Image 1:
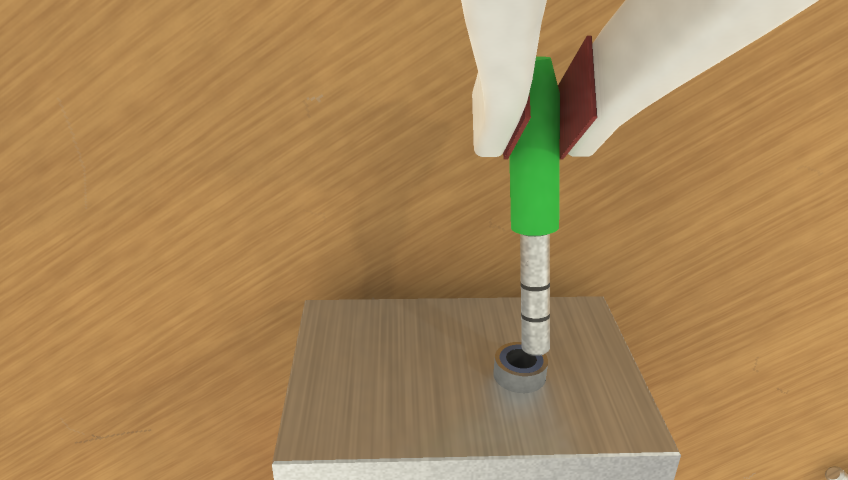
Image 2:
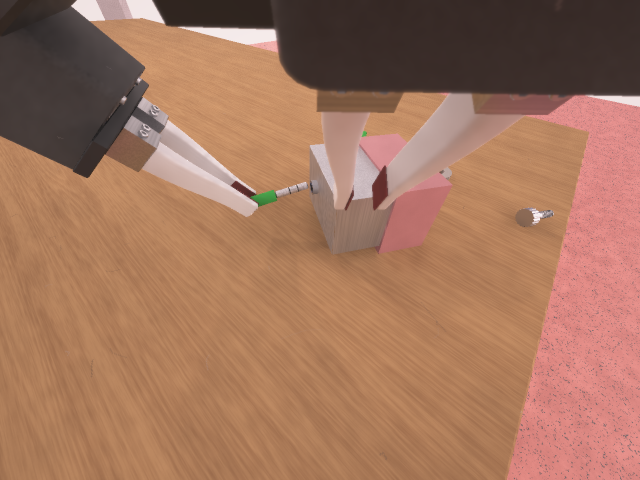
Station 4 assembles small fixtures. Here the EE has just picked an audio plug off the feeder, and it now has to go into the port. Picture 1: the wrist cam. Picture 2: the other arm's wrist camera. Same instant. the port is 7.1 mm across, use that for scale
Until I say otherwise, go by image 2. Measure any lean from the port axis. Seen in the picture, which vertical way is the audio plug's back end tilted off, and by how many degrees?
Down, 10°
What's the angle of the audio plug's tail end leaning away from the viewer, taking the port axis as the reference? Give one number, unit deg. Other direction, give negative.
2
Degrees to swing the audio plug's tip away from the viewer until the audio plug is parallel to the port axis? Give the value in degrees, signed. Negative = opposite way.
2
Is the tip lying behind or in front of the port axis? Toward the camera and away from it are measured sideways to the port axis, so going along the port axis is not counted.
Behind
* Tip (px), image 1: (535, 351)
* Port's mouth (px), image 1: (521, 358)
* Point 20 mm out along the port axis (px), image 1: (529, 286)
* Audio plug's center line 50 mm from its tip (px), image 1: (534, 133)
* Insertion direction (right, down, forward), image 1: [-0.01, 0.87, 0.49]
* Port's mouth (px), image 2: (311, 187)
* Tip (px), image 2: (307, 185)
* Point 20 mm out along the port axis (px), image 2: (289, 190)
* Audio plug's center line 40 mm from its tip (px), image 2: (264, 198)
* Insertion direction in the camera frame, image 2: [0.97, -0.17, 0.20]
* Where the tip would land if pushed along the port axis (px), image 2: (310, 184)
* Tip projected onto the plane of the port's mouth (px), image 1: (534, 361)
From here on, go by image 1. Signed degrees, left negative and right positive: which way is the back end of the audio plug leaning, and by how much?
-6°
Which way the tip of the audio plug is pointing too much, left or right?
It points too much to the right.
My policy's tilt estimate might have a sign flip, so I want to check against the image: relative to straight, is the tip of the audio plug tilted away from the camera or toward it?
The tip is tilted toward the camera.
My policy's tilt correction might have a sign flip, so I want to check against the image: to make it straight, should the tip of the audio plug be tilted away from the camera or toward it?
The tip should be tilted away from the camera.
